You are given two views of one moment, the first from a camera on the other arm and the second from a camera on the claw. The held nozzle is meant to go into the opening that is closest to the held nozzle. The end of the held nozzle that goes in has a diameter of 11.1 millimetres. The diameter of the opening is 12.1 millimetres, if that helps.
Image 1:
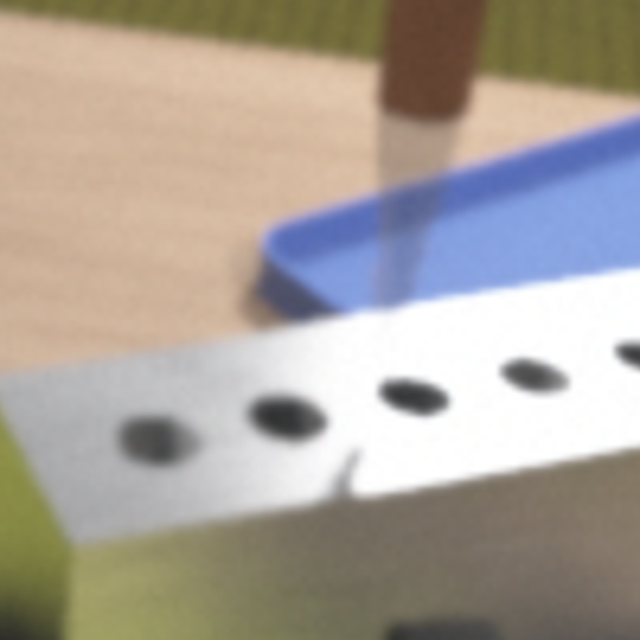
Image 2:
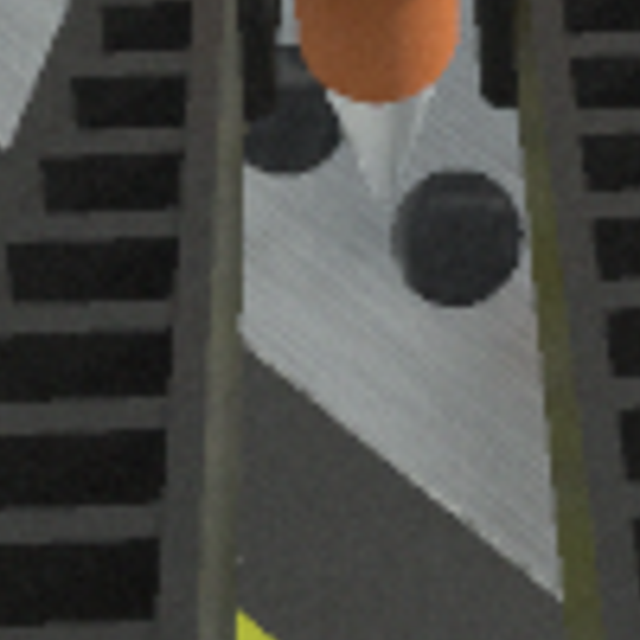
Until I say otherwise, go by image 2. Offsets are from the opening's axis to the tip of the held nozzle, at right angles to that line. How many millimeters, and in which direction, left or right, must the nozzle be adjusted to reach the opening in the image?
5.6 mm, right

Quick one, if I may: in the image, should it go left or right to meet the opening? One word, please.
right

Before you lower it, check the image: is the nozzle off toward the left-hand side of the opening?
Yes

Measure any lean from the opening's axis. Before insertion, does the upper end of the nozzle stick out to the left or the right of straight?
right

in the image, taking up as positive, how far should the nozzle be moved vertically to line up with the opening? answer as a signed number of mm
-3.3 mm

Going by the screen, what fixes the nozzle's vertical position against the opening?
Bring it lower

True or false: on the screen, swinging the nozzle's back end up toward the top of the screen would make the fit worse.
True
